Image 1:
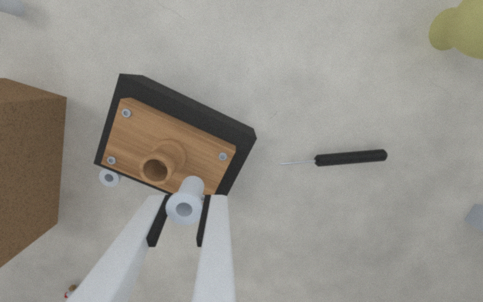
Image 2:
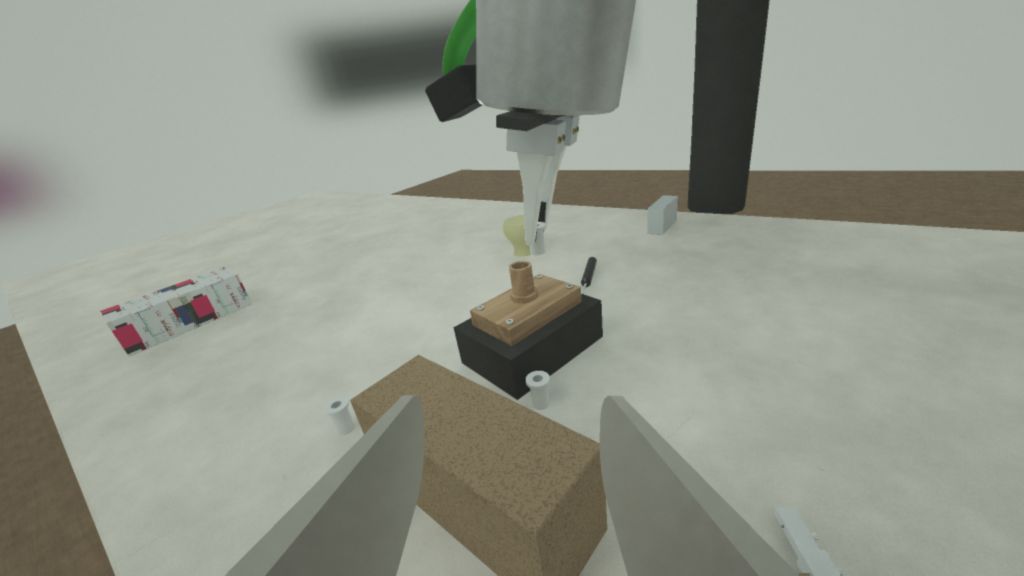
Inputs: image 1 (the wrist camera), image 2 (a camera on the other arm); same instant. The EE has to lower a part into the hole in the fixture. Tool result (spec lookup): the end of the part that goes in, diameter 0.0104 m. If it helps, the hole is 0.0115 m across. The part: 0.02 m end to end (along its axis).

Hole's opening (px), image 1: (155, 171)
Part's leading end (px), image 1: (193, 185)
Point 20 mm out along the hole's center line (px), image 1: (135, 191)
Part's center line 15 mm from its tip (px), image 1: (186, 203)
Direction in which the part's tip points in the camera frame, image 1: [-0.02, -0.32, 0.95]
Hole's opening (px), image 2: (520, 265)
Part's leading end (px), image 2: (537, 252)
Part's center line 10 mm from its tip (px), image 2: (536, 238)
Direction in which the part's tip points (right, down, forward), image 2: [0.12, 0.90, 0.43]
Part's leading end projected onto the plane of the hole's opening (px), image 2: (538, 254)
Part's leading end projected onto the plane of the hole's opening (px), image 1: (193, 184)
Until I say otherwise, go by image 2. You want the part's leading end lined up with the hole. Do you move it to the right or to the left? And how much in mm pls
Left, 13.2 mm
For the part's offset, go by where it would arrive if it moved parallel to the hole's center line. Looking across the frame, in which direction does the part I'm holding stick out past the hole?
To the right.
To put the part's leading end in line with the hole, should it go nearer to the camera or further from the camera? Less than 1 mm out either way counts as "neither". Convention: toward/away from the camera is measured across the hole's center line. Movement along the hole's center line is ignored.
Nearer
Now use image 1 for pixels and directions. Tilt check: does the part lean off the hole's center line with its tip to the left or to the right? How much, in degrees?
Left, 1.3°
